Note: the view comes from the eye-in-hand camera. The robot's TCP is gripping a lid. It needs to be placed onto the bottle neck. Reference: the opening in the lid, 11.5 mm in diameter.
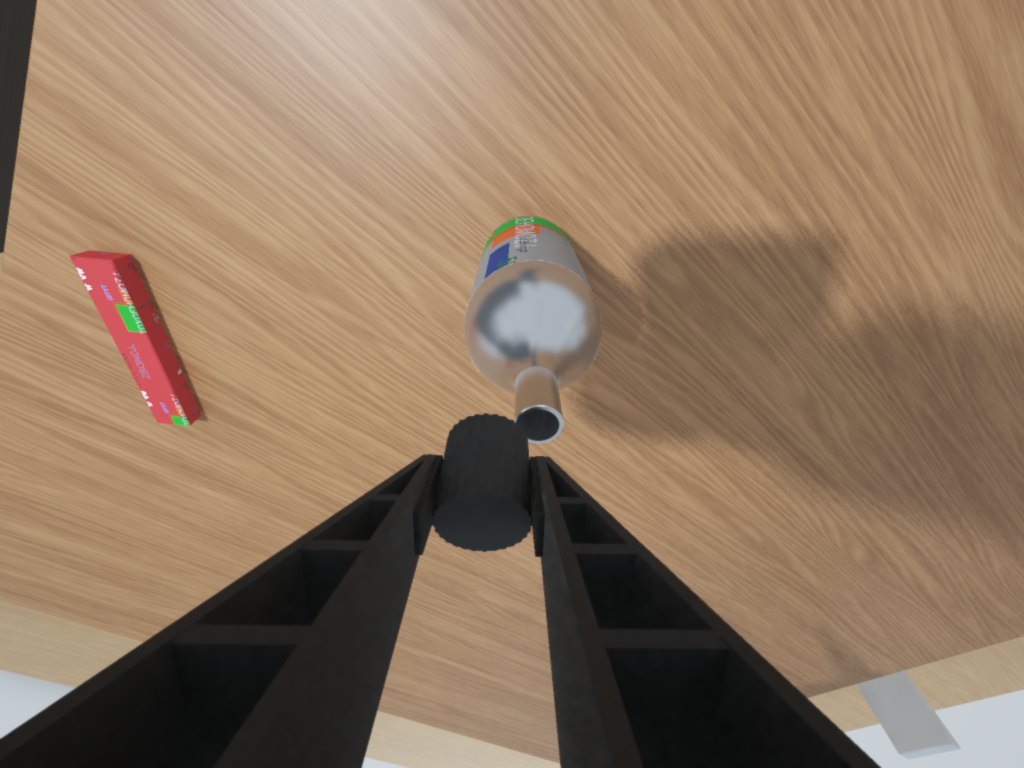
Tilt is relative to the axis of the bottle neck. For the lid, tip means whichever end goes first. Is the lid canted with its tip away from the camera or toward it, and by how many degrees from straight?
Tip toward the camera, 3°

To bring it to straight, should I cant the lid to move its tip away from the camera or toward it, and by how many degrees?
Tip away from the camera, 3°

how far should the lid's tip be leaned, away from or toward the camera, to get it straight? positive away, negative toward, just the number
+3°

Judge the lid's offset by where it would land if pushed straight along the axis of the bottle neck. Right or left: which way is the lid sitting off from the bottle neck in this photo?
left

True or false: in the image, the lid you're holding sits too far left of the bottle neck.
True

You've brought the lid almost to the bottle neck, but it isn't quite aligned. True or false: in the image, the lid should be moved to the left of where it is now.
False

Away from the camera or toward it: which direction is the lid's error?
Away from the camera.

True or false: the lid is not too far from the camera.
False
